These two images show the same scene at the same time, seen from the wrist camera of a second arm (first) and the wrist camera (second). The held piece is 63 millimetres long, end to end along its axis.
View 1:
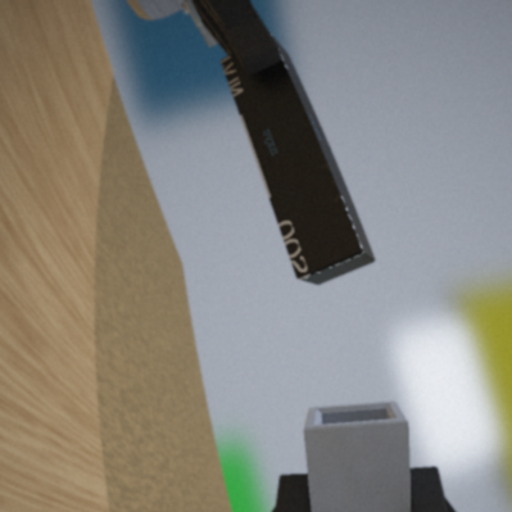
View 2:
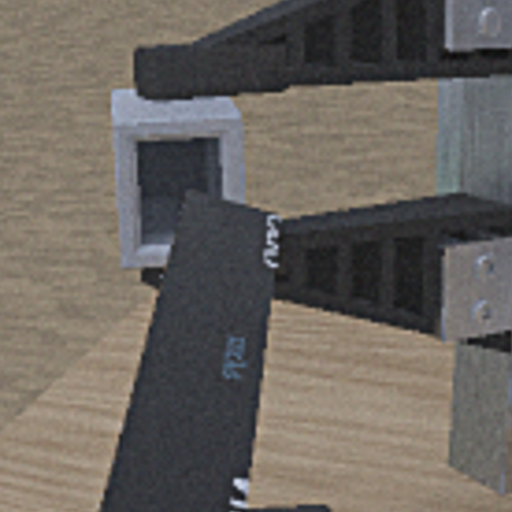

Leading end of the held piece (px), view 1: (338, 270)
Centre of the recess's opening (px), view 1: (354, 413)
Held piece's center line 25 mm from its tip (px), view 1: (300, 169)
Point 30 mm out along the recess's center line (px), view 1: (343, 275)
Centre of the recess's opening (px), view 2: (181, 193)
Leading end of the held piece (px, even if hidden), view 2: (218, 252)
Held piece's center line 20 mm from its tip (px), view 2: (200, 344)
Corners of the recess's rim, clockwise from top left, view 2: (135, 142), (221, 137), (225, 243), (141, 247)
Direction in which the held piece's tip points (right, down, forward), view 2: [0.24, -0.48, 0.84]
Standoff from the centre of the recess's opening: 30.8 mm
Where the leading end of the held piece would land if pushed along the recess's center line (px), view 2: (200, 199)
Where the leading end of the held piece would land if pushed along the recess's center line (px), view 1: (349, 416)

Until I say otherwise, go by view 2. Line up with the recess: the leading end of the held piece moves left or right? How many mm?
2.8 mm left

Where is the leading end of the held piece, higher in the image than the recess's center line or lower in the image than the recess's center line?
Lower

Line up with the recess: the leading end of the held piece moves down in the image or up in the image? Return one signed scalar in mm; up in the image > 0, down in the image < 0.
0.8

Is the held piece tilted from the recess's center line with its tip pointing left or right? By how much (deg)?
9° right

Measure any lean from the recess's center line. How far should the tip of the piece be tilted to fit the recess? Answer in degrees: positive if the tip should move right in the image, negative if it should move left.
-9°

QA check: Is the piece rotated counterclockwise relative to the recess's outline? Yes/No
No

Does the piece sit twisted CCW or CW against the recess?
It sits twisted 17° CW.

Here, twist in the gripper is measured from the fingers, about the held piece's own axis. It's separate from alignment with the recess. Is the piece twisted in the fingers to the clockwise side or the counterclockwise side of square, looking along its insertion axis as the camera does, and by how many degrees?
the clockwise side, 16 degrees

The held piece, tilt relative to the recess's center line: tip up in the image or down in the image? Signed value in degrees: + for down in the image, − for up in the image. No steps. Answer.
-15

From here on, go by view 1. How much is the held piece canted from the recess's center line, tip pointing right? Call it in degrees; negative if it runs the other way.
14

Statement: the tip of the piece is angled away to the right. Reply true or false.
true
